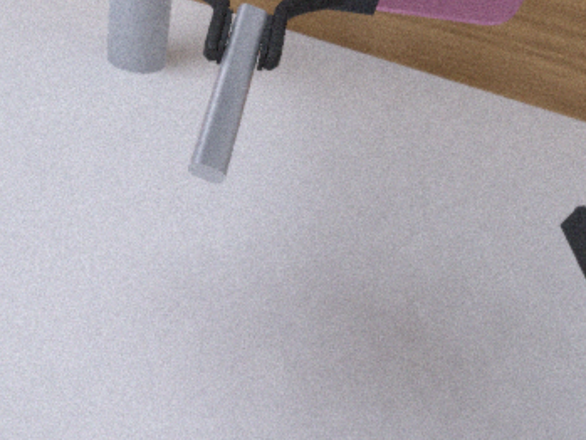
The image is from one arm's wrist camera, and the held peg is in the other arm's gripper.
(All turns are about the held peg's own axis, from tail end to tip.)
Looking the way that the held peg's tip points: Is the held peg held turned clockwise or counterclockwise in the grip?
Counterclockwise

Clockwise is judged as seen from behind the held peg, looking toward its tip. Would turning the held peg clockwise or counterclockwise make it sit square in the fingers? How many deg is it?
14° clockwise

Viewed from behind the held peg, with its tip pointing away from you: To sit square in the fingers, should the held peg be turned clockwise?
Yes

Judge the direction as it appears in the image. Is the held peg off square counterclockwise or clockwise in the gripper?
Clockwise
